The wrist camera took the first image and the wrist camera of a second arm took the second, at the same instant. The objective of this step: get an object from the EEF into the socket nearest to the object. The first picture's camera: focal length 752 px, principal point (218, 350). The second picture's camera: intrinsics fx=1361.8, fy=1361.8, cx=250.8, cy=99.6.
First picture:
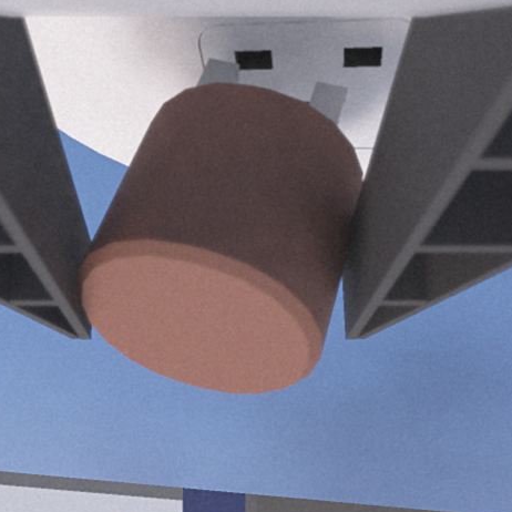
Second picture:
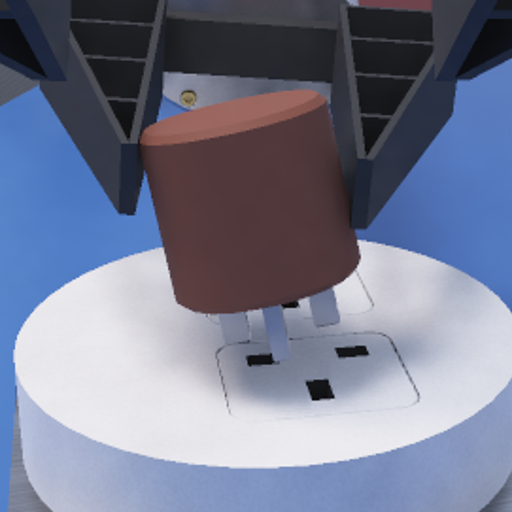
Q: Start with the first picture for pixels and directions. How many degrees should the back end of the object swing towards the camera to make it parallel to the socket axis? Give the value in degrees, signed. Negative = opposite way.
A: -9.2
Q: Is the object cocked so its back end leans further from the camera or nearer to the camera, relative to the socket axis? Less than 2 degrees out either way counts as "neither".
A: nearer
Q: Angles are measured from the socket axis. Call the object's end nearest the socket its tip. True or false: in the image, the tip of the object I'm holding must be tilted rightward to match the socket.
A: False
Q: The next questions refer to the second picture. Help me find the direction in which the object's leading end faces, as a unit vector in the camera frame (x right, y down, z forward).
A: [0.22, 0.97, 0.14]
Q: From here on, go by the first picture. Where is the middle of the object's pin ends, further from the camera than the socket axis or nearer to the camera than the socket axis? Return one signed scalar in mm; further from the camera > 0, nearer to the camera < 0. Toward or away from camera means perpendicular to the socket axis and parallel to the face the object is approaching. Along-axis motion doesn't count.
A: -0.5
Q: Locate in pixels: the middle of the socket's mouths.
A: (308, 92)
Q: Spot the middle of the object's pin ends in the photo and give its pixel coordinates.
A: (273, 116)
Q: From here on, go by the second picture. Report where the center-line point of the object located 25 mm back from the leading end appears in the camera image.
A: (260, 243)
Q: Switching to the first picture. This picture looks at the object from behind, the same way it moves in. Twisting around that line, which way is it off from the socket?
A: Clockwise.
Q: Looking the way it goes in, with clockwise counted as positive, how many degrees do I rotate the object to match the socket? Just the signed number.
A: -8.0
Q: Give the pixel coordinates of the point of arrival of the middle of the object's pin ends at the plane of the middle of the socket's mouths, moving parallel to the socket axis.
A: (275, 88)
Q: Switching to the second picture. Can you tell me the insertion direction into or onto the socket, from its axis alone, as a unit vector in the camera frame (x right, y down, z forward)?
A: [0.03, 0.96, 0.29]
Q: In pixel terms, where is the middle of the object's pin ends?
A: (283, 345)
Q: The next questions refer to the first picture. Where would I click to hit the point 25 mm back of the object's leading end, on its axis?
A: (241, 201)
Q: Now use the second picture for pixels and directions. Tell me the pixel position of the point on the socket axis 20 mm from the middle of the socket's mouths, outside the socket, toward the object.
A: (312, 296)
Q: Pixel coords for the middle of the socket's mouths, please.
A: (314, 374)
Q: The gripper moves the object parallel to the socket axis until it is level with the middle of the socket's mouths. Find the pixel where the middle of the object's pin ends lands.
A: (283, 374)
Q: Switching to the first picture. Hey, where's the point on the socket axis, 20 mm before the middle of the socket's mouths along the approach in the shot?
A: (304, 168)
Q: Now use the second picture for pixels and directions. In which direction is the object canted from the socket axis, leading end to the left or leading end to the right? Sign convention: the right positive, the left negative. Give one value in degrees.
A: +10.9
